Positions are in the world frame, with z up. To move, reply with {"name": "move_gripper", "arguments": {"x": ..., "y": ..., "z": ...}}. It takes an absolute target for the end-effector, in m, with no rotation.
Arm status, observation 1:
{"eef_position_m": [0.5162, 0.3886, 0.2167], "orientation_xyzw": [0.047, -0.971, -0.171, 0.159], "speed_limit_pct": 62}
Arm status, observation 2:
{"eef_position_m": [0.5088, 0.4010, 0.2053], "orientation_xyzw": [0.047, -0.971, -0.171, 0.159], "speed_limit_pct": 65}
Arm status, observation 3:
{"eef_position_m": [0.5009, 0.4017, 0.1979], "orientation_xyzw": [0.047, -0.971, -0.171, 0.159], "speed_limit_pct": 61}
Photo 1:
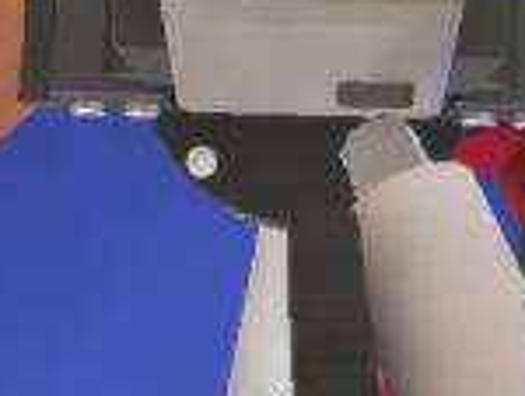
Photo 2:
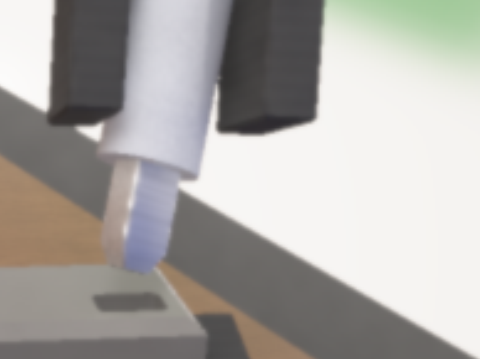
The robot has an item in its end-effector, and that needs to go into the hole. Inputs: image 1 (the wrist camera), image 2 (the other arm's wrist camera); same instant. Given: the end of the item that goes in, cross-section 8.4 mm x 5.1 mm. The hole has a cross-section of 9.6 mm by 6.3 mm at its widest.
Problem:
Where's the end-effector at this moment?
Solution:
[0.5009, 0.4017, 0.1979]
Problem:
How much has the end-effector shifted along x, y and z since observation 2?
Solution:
[-0.0079, 0.0007, -0.0074]
